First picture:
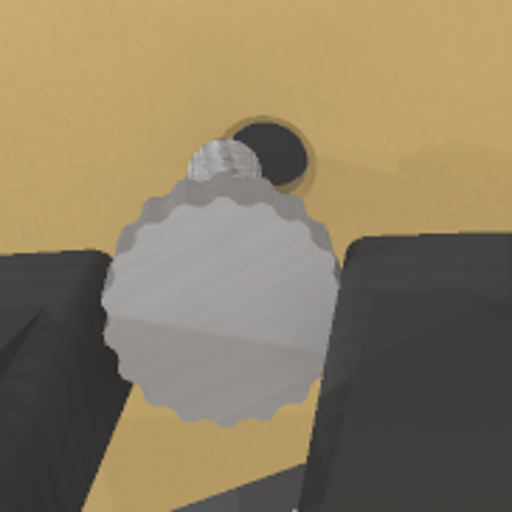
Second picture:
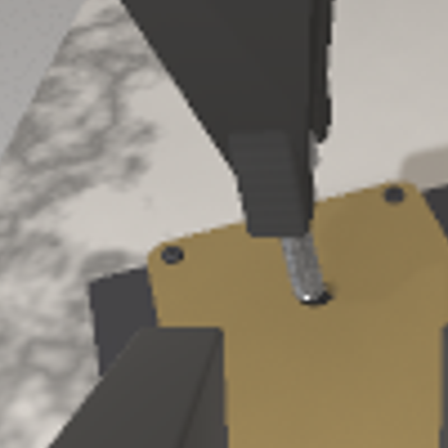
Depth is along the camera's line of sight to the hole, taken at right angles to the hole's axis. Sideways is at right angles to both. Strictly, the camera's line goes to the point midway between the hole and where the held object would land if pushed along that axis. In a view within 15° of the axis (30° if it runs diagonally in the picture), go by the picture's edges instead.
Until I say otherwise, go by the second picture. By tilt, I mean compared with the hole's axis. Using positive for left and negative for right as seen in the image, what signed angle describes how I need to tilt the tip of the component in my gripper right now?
3°
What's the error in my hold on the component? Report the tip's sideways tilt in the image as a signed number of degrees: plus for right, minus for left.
3°
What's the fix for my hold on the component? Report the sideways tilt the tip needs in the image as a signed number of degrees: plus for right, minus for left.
-3°
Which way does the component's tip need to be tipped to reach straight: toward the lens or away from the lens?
Away from the lens, by 11°.
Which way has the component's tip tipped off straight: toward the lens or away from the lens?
Toward the lens, by 11°.
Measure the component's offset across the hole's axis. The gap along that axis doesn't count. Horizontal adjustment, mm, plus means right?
1.2 mm
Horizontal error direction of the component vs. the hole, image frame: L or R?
L
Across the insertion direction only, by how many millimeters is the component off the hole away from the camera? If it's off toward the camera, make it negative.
-2.7 mm
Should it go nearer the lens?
No
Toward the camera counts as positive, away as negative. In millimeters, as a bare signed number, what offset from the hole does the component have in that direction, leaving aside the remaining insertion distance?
2.7
